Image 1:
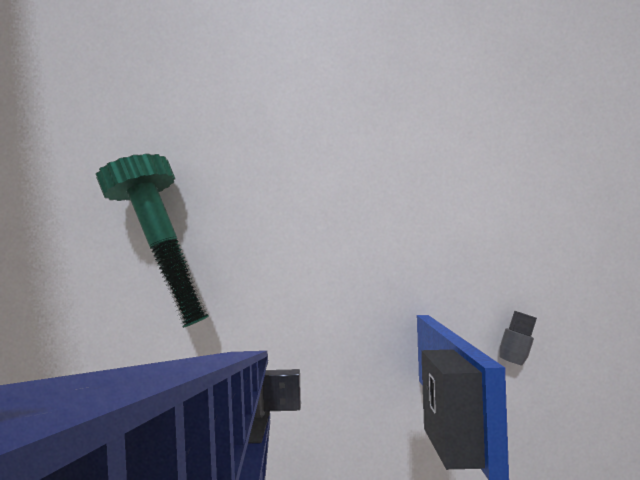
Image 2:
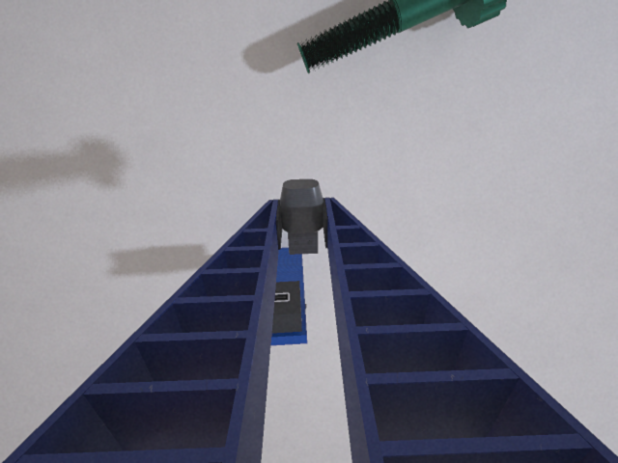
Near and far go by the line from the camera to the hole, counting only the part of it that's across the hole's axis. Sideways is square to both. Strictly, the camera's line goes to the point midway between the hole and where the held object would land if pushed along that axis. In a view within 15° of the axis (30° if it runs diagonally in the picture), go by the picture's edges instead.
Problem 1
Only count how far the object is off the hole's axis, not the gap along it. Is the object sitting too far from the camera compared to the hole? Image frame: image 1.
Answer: No
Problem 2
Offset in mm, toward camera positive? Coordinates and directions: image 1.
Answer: 32 mm
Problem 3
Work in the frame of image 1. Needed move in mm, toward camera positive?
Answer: -32 mm
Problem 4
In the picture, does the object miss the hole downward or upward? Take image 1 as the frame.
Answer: It misses upward in the picture.
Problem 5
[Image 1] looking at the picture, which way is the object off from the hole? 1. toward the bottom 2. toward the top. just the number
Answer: 2
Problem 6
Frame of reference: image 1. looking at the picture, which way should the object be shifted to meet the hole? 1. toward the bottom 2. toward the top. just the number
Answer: 1
